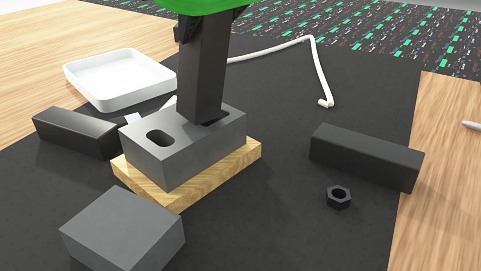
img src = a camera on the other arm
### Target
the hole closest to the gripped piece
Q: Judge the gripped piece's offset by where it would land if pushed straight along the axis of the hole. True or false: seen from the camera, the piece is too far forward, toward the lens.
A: True
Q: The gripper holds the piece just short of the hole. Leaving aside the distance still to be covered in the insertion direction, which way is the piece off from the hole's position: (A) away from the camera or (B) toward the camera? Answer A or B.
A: B
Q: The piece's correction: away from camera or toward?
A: Away from the camera.
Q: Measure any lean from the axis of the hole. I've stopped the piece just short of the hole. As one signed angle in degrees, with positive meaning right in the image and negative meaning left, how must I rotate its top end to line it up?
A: -9.1°
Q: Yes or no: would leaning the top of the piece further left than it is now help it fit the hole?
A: yes
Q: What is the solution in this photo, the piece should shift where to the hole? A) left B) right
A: B
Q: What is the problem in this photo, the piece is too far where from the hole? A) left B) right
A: A
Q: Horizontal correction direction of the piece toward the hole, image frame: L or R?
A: R
